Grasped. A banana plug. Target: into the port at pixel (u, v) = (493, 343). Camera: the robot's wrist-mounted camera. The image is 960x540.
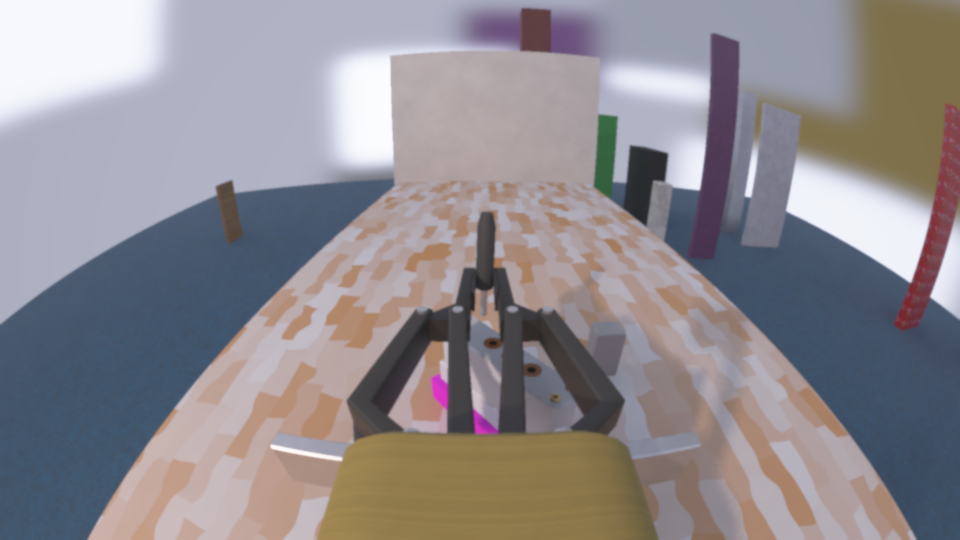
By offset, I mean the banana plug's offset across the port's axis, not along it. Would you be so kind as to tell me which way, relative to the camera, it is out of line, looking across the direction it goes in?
Away from the camera
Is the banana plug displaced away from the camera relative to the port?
Yes
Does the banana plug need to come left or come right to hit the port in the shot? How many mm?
Right, 6 mm
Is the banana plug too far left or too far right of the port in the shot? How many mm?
Left, 6 mm
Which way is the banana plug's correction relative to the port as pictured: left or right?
Right
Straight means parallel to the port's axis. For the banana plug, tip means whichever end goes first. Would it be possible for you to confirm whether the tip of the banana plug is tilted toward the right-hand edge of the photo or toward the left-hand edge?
It is tilted toward the left-hand edge.
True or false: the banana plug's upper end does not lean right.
false
